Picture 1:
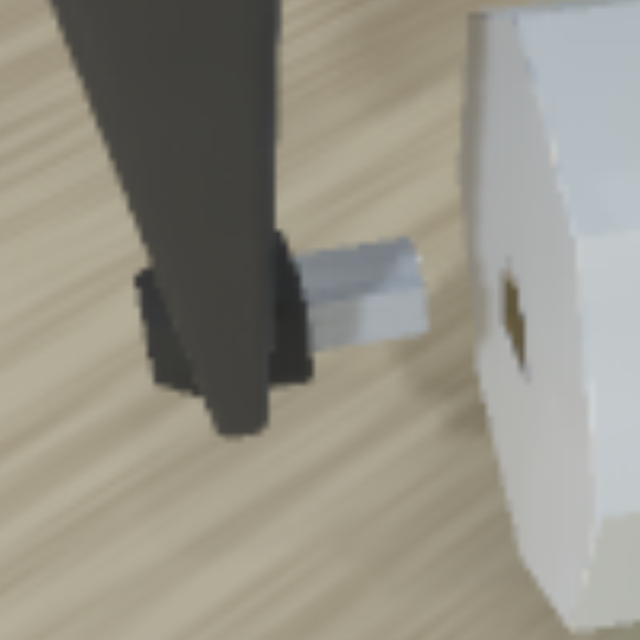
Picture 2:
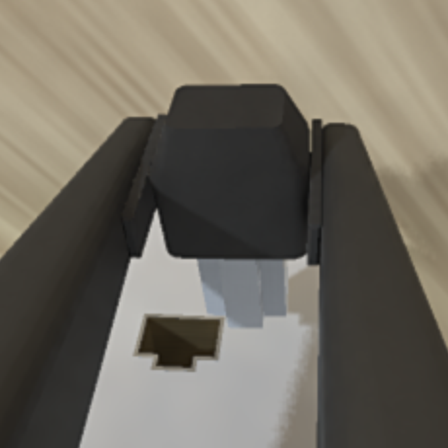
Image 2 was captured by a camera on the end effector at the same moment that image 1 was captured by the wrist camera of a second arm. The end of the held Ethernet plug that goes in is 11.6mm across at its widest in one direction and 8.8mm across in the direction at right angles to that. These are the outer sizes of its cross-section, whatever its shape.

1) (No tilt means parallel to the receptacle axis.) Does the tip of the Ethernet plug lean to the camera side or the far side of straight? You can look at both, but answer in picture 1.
It leans to the far side, by 2°.

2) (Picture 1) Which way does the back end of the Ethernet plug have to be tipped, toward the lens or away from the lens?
Away from the lens

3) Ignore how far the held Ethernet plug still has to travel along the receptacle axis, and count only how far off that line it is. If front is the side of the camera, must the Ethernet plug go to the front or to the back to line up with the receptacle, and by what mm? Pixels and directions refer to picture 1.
To the front, 9.7 mm.

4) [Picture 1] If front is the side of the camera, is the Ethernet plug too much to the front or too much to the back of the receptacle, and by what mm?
Too much to the back, 9.7 mm.

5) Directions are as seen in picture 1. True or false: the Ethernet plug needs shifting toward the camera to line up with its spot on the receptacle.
True

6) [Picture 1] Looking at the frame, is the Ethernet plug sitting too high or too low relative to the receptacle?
Too high
